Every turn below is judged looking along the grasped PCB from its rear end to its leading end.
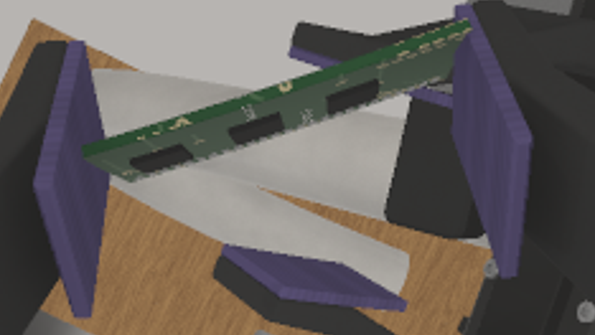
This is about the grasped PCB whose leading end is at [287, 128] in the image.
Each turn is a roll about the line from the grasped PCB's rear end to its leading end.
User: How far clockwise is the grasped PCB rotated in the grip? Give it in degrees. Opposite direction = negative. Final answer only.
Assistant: -13

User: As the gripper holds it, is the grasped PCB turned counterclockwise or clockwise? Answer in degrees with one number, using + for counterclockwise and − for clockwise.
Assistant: 13
